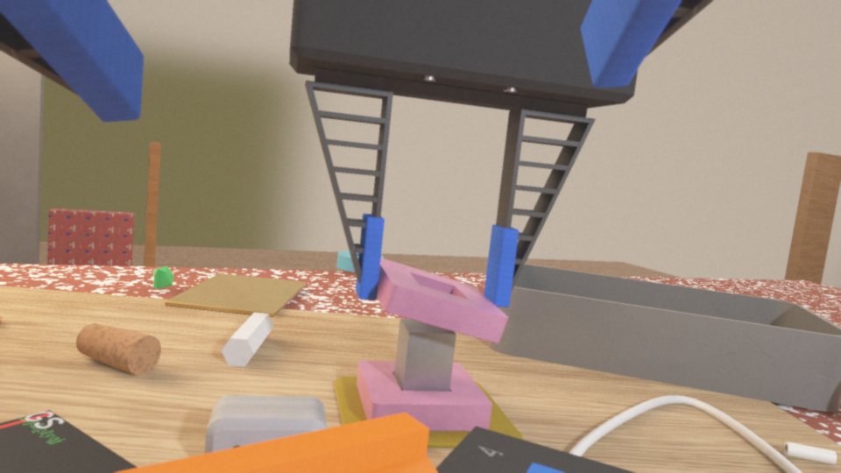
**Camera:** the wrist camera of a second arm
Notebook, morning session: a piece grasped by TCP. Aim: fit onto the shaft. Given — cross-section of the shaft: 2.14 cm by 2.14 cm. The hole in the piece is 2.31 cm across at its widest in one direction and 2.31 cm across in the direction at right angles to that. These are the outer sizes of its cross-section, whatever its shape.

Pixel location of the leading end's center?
(429, 309)
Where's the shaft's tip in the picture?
(427, 326)
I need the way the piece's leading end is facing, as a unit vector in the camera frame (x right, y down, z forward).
[-0.33, 0.94, 0.11]
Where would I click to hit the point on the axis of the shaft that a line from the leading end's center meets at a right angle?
(429, 308)
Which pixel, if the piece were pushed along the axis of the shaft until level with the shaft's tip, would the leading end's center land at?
(427, 327)
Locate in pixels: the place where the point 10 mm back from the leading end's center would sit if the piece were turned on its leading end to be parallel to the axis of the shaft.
(431, 287)
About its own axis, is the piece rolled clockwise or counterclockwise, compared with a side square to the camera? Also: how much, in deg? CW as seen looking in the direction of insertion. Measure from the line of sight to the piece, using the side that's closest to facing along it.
18.0° counterclockwise
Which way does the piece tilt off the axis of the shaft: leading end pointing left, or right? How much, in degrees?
13.2° left
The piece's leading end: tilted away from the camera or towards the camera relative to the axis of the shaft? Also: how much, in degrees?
1.1° towards
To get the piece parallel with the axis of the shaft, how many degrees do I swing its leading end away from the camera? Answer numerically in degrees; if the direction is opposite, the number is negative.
1.1
